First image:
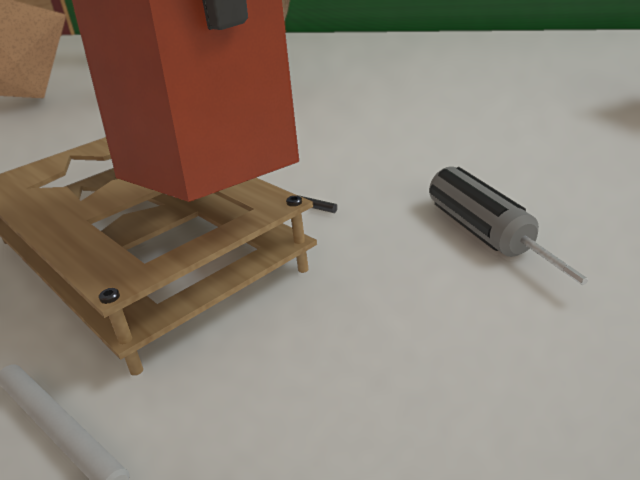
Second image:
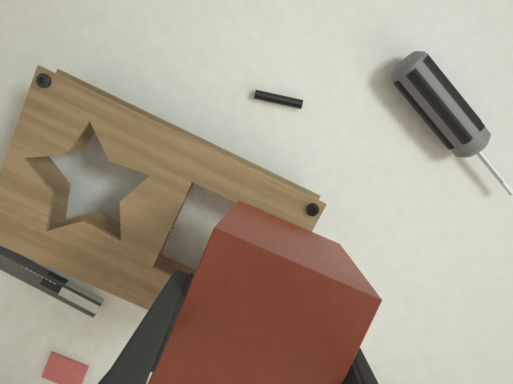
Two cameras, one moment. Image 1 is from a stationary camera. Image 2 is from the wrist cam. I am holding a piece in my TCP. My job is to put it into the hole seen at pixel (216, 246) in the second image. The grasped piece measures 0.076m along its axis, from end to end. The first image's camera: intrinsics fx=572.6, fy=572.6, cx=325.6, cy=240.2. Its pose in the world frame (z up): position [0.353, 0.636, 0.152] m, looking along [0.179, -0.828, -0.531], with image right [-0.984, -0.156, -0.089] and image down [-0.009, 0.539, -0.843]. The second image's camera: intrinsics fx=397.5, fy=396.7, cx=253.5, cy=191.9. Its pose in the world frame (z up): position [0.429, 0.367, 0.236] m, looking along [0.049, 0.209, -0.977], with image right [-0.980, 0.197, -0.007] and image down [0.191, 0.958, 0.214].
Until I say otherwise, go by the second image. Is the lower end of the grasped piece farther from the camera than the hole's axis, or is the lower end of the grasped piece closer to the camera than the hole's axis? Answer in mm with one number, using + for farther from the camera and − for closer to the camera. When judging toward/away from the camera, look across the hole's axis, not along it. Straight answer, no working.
0
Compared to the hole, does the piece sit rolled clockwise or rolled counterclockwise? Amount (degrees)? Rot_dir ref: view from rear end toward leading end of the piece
3 degrees counterclockwise
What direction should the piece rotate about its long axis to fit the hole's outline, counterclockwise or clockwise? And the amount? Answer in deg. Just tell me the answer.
3 degrees clockwise
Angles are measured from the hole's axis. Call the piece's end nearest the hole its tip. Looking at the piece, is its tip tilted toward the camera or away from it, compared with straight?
away
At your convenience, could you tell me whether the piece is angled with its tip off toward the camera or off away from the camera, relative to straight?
Away
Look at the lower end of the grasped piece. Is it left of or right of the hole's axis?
right
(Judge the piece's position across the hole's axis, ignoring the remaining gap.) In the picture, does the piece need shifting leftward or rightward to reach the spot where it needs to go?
It needs shifting leftward.
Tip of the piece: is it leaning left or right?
Right.
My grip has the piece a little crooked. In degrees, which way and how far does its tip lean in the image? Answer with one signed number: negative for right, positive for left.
-4°
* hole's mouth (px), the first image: (169, 214)
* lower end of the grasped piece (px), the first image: (207, 170)
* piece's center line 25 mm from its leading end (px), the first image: (196, 106)
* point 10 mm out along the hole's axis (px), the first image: (164, 194)
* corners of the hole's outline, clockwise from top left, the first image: (86, 220), (188, 176), (254, 208), (144, 263)
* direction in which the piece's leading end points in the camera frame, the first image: [0.09, 0.91, 0.41]
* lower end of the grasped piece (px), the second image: (267, 270)
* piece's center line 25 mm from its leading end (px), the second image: (266, 287)
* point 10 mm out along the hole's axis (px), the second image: (214, 253)
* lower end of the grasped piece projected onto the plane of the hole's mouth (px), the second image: (266, 251)
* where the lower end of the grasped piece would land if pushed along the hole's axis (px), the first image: (219, 224)
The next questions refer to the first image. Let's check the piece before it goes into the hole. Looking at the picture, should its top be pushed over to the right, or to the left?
Left
